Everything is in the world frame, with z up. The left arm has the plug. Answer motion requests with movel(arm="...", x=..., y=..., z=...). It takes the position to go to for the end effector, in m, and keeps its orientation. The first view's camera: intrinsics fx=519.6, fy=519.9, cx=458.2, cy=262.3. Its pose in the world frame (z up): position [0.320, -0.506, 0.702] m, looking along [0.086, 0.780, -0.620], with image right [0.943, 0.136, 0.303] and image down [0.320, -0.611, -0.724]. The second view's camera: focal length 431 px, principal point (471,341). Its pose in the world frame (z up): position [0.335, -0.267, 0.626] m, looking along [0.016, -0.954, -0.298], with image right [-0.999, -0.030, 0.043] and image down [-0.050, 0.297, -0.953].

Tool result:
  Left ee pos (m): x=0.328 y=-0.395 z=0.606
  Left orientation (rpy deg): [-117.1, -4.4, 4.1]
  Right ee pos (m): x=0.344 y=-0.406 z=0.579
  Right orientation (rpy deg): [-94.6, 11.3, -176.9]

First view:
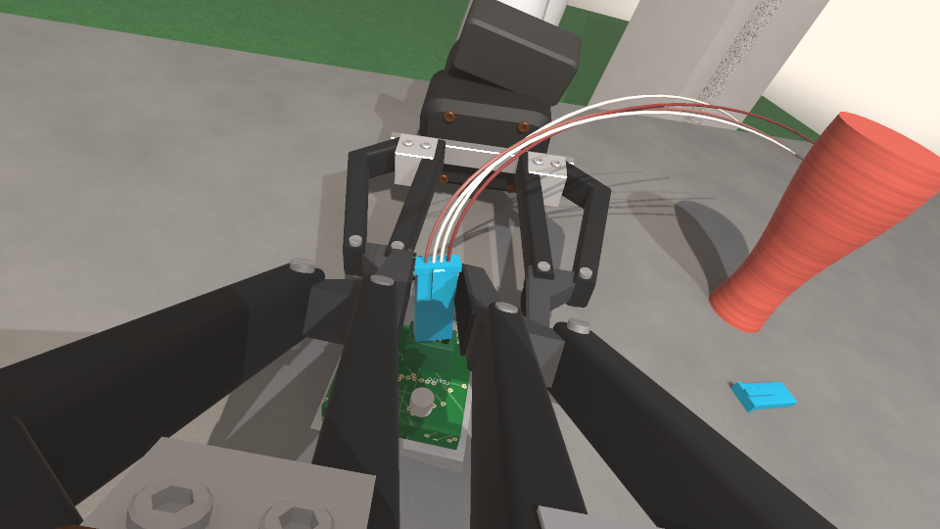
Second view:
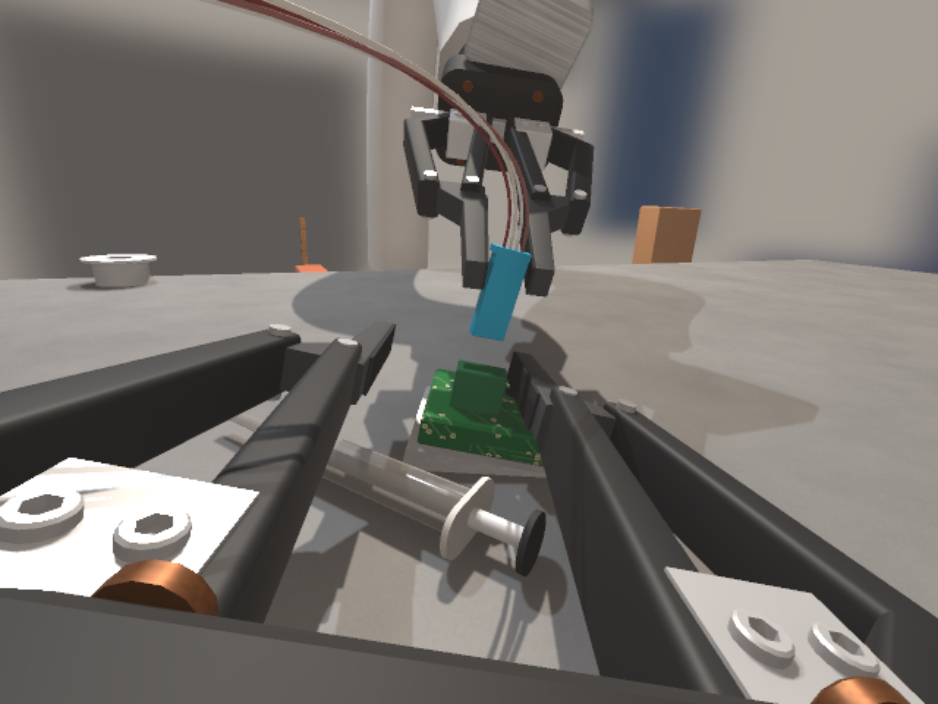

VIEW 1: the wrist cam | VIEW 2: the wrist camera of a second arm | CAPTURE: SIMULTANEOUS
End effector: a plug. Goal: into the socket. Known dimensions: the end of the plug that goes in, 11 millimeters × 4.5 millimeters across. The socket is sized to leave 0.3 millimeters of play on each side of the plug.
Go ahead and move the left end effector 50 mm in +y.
movel(arm="left", x=0.328, y=-0.345, z=0.606)

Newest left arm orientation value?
[-117.1, -4.4, 4.1]
